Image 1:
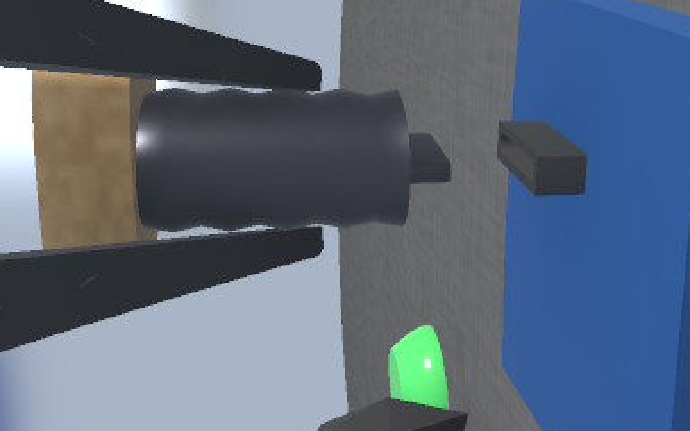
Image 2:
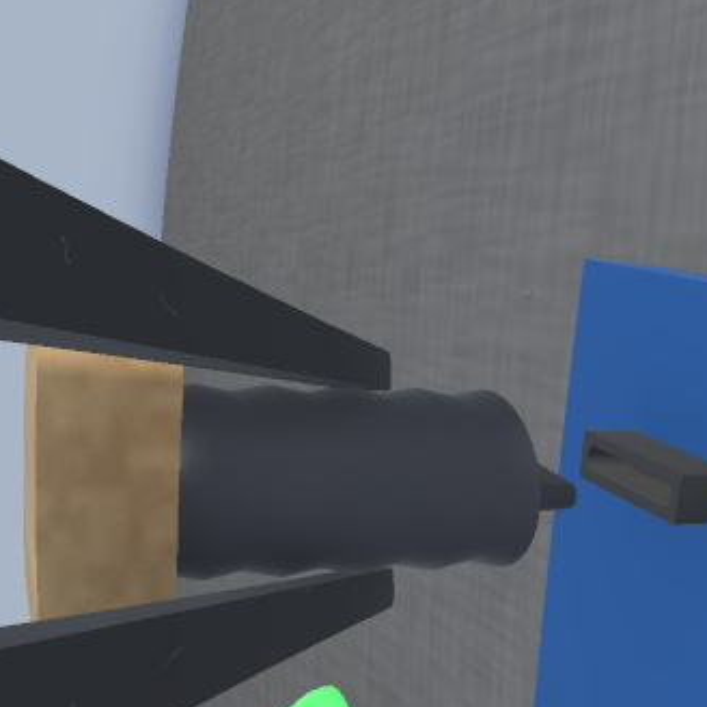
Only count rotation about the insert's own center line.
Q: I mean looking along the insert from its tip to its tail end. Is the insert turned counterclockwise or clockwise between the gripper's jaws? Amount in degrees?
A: counterclockwise, 16 degrees
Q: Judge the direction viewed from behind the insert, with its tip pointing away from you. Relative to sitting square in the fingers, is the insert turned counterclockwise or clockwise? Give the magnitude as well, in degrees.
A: clockwise, 16 degrees
